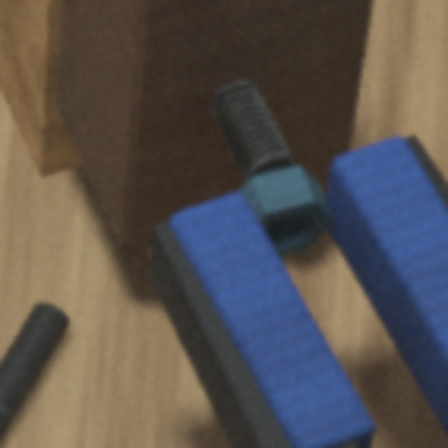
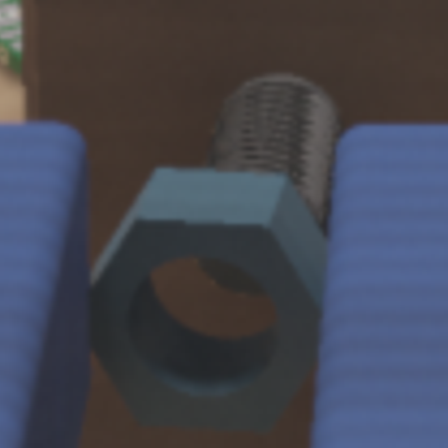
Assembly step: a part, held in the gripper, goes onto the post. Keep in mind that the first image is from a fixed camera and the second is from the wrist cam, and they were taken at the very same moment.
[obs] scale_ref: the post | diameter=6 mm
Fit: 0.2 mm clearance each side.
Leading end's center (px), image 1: [271, 195]
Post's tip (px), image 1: [270, 172]
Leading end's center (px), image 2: [224, 270]
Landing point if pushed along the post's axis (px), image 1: [261, 176]
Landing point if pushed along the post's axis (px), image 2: [231, 243]
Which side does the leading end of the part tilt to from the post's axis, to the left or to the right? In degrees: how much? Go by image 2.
3.2 degrees right
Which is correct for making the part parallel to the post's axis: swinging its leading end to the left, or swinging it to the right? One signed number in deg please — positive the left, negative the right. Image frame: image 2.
3.2
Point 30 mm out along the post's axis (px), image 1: [381, 392]
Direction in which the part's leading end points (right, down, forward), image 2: [0.07, -0.30, 0.95]
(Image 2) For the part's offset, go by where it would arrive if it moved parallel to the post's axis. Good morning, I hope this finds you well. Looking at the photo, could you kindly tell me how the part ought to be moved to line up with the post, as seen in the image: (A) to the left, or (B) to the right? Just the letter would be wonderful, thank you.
B
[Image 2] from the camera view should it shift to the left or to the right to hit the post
to the right
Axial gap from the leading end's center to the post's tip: 2.6 mm
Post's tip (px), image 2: [255, 238]
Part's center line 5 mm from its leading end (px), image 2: [203, 325]
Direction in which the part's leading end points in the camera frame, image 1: [-0.30, -0.79, 0.53]
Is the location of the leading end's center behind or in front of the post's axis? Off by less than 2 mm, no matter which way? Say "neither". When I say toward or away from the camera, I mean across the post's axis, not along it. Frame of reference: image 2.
neither
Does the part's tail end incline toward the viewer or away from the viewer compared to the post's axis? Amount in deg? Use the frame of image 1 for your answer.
1.2 degrees toward
